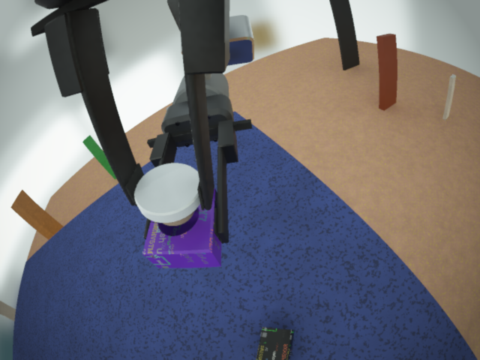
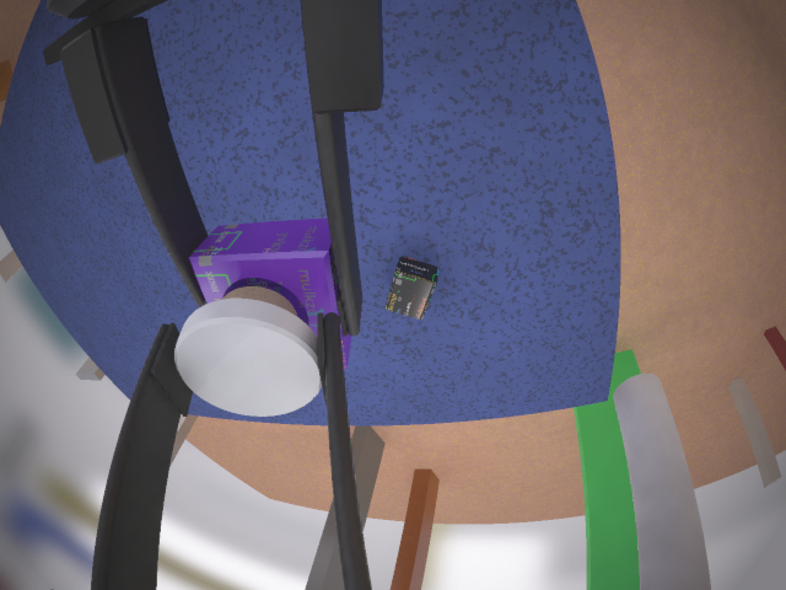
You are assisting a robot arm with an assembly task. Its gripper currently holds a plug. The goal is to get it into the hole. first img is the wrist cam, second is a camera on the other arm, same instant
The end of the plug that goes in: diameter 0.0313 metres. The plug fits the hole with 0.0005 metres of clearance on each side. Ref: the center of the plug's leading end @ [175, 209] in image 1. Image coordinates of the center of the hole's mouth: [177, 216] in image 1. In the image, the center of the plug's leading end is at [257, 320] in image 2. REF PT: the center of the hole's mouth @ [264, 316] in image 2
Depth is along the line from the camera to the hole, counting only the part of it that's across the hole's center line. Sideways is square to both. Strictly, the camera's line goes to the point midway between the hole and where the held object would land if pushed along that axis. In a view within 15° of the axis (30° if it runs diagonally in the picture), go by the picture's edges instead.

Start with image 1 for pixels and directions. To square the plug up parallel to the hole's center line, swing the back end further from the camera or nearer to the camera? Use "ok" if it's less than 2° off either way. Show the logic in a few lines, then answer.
If it were straight, the plug would be seen about 46° from end-on
It's seen about 40° from end-on
Its back end leans 46 - 40 = 6° nearer to the camera, so its leading end points further from the camera
Final answer: further
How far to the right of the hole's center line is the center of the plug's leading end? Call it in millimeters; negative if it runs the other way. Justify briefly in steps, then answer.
Leading end at [175, 209], hole at [177, 216]
Gap along the axis ≈ 5.1 mm
Pushed straight in, it lands at [178, 213]
Its miss has a component of 2.0 px to the right
Scale that way ≈ 1.39 px/mm
Offset = 2.0 / 1.39 = 1.4 mm
Final answer: 1.4
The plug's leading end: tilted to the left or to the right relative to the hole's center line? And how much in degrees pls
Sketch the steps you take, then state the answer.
Leading end at [175, 209]
20 mm back along its center line: [168, 189]
If it were straight, that would be at [163, 189]
The difference has a component of 4.1 px to the right
At about 1.57 px/mm, that's 4.1 / 1.57 = 2.6 mm
Its back end leans asin(2.6 / 20) = 7° that way, so its leading end points to the left
Final answer: 7° left
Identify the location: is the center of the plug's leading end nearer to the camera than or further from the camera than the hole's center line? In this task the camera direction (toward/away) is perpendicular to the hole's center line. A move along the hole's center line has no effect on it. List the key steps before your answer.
Image 1: leading end at [175, 209], hole at [177, 216]
Image 2: leading end at [257, 320], hole at [264, 316]
Let g be the gap along the axis, d the offset away from image 1's camera, and s the offset to the right in image 1
s ≈ 1.4 mm
In image 1 it looks 5.1 mm out along the axis: 0.7 g + 0.72 d - 0.01 s = 5.1
In image 2 it looks 2.2 mm out along the axis: 0.72 g - 0.26 d - 0.64 s = 2.2
Solving: g = 5.1 mm, d = 2.2 mm
Final answer: further
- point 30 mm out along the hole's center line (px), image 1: [159, 187]
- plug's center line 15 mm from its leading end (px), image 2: [250, 354]
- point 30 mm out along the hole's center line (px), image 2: [235, 384]
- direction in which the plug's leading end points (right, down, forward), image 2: [-0.17, -0.62, 0.77]
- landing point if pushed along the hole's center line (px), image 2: [261, 310]
